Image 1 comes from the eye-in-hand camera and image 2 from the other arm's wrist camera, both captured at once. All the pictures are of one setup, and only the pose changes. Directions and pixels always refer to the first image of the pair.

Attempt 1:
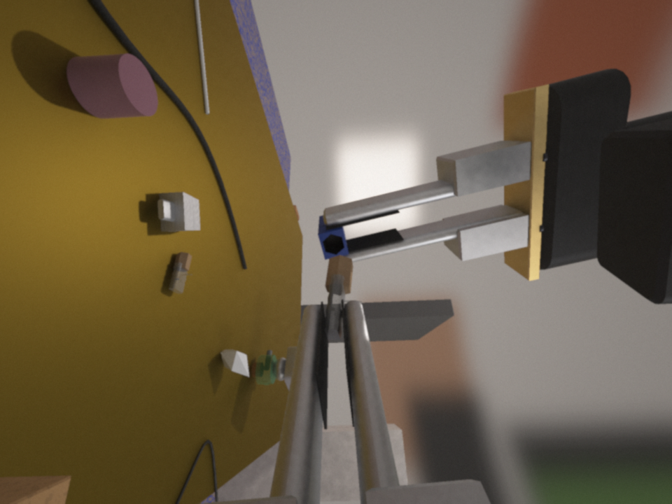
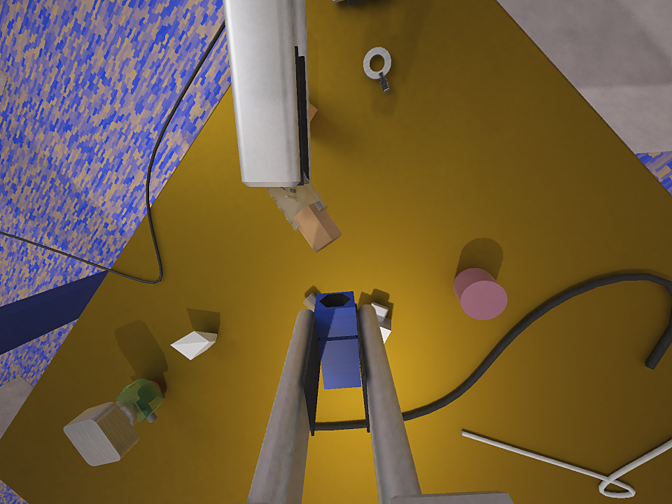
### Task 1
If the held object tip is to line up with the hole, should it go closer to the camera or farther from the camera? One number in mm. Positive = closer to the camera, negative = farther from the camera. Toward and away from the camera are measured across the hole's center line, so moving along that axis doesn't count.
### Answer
-0.4

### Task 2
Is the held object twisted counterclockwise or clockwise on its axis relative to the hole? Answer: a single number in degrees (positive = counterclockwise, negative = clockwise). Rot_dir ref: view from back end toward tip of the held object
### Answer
-7

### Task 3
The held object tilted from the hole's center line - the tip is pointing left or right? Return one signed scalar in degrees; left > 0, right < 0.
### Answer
-11

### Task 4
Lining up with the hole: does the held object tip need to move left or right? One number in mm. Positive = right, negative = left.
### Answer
-2.7
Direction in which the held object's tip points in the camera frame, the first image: [0.12, -0.83, 0.55]

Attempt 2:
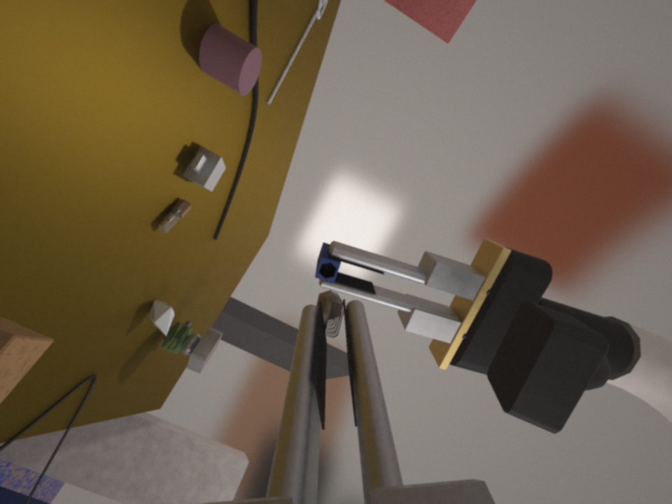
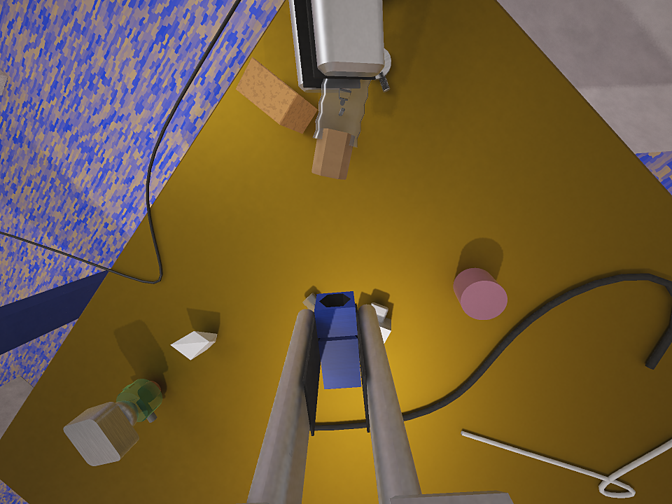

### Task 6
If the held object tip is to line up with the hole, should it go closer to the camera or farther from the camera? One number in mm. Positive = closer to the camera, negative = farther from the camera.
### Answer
-1.9

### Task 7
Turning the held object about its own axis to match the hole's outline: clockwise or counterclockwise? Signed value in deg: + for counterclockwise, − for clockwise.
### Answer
-4

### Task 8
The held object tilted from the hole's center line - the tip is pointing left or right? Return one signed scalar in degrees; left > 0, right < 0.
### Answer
5

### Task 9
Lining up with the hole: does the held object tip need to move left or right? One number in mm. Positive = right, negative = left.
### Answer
-0.5
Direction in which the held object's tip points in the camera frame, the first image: [-0.11, -0.05, 0.99]
